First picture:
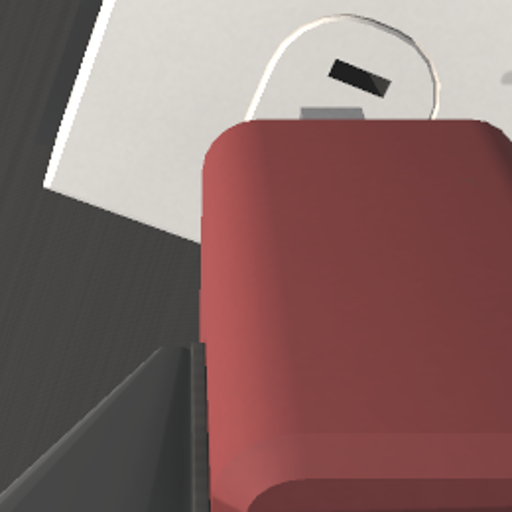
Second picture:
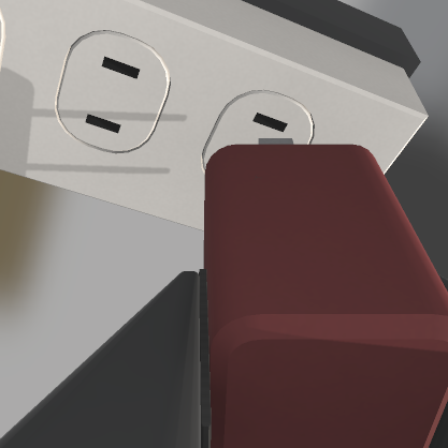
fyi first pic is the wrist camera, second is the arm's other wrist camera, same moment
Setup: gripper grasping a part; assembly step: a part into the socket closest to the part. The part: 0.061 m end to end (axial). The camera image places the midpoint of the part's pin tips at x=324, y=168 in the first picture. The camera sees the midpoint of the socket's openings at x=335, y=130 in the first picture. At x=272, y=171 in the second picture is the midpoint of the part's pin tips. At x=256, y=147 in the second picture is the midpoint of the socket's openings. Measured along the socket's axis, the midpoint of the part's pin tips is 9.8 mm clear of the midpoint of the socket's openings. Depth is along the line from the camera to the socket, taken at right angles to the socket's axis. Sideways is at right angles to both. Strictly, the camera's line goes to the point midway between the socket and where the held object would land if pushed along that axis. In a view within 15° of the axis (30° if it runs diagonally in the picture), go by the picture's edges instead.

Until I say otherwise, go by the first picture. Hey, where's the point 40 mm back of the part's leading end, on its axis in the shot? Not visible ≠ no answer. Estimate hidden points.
x=379, y=412
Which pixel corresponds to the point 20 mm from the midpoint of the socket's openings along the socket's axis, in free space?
x=361, y=195
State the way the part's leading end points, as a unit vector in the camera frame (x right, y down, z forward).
[0.00, -0.62, 0.79]
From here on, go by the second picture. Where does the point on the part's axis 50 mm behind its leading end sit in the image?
x=313, y=354
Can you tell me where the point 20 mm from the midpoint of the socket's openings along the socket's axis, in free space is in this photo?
x=263, y=207
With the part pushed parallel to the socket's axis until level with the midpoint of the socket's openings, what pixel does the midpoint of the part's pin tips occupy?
x=267, y=143
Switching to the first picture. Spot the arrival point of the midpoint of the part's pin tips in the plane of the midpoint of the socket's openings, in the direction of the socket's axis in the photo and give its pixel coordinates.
x=314, y=138
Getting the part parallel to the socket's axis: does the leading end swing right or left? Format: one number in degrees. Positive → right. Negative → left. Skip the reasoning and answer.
-3
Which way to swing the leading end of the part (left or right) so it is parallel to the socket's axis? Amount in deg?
Left, 3 degrees
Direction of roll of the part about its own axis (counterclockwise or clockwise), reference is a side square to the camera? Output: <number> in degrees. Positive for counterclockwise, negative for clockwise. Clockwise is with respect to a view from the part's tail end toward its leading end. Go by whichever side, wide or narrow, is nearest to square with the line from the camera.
-16
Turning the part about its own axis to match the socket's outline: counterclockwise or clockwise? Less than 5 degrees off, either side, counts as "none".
Clockwise
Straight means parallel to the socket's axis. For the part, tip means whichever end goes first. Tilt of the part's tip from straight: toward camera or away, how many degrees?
Toward, 7°
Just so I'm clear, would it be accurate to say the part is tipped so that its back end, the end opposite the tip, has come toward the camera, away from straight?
No
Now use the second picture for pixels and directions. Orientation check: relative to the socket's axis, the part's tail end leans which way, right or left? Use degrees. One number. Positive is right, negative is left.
+2
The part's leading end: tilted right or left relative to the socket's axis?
Left
